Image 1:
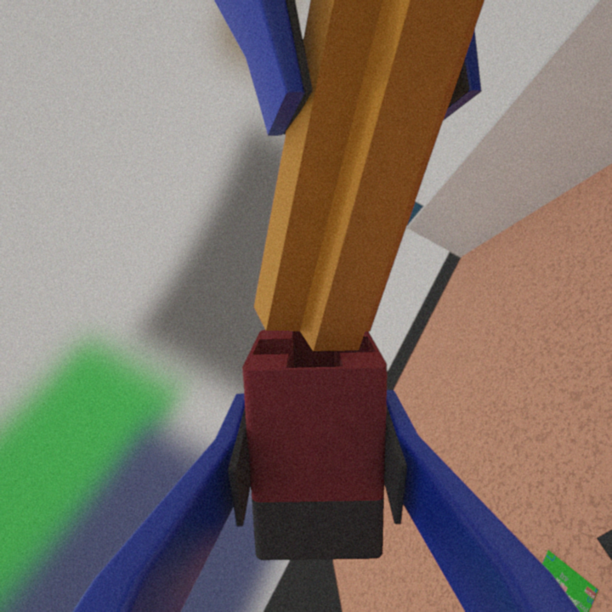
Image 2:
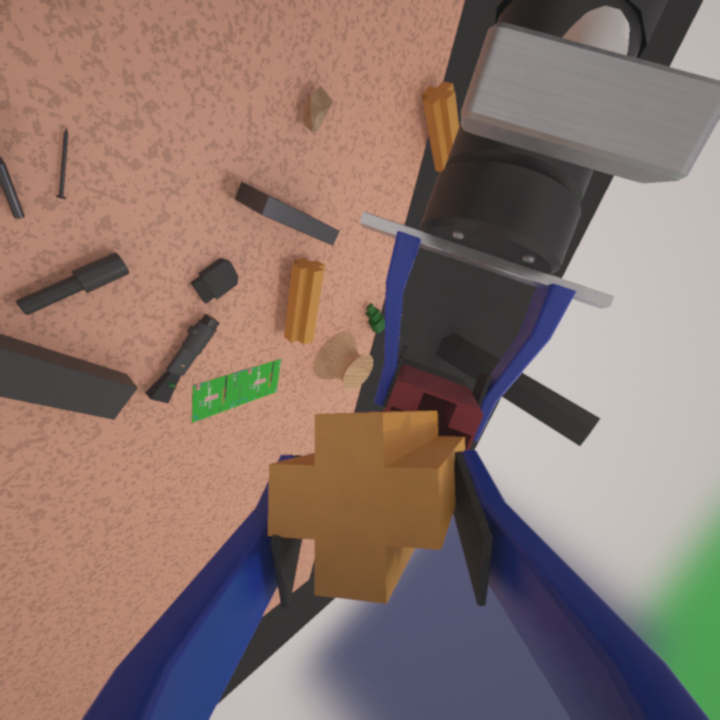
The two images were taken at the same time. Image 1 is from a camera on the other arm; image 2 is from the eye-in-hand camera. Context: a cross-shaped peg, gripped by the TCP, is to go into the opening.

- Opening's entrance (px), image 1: [313, 345]
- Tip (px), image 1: [312, 319]
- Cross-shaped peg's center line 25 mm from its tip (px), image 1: [331, 250]
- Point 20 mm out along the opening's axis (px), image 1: [312, 285]
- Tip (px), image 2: [420, 454]
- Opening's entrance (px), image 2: [425, 436]
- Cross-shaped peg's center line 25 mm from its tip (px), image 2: [411, 461]
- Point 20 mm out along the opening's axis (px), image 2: [426, 453]
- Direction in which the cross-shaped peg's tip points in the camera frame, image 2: [0.29, 0.11, 0.95]
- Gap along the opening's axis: 7 mm
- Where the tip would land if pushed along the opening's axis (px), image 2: [420, 448]
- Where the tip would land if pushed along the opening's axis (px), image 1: [313, 339]
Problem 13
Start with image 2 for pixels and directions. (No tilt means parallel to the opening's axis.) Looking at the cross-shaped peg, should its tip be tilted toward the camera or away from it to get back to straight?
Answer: toward
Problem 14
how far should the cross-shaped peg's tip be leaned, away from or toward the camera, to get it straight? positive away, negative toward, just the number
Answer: -17°
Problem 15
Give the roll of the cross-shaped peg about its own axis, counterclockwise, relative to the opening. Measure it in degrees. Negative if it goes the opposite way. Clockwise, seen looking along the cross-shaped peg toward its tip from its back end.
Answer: 23
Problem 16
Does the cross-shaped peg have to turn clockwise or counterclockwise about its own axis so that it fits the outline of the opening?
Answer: Clockwise
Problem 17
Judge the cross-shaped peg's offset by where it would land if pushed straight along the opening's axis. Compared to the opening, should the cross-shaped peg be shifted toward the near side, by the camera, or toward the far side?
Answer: Toward the near side, 6 mm.
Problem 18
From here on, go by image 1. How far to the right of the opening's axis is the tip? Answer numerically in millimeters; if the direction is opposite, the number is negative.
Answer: 0
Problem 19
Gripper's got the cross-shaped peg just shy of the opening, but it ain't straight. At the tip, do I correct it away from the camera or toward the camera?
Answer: Toward
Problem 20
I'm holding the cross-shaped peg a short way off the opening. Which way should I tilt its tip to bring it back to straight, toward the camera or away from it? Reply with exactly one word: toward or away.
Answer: toward
